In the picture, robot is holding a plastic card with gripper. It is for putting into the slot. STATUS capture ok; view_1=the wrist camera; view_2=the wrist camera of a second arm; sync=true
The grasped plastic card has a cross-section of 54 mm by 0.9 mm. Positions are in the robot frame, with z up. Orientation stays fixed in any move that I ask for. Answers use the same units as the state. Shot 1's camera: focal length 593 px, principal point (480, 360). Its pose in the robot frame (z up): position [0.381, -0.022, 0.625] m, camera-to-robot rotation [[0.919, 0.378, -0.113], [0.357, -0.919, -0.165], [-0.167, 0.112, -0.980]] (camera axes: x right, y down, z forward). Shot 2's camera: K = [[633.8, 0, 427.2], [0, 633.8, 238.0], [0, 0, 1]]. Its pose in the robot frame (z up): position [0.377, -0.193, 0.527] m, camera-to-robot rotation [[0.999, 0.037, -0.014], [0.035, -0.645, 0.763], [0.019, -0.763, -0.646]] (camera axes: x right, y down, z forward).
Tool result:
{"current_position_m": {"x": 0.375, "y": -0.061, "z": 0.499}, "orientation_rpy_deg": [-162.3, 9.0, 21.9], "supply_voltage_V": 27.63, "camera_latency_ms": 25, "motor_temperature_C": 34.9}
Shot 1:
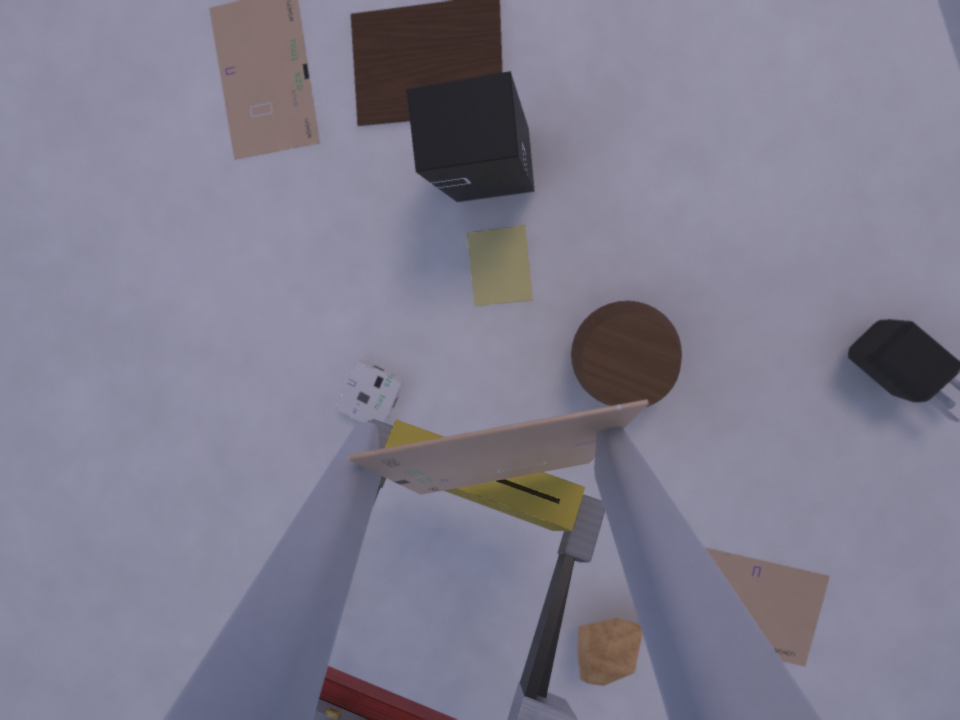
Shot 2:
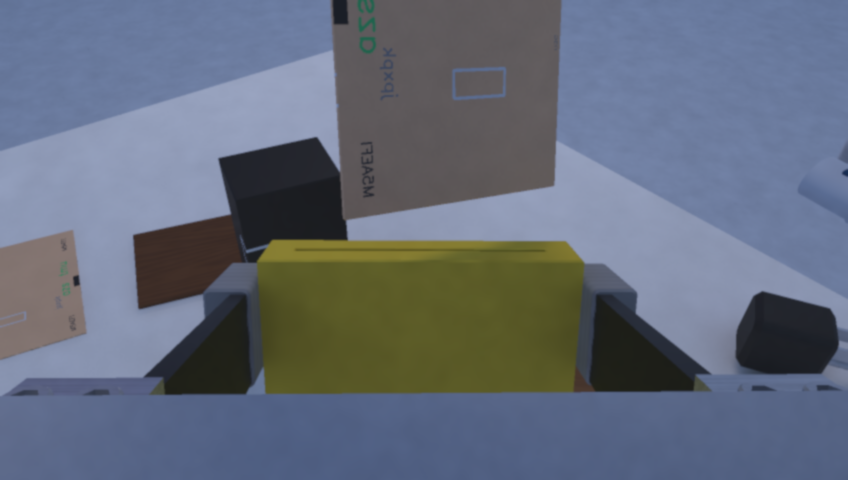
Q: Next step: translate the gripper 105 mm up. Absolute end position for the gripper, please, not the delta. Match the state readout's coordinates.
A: {"x": 0.375, "y": -0.061, "z": 0.604}
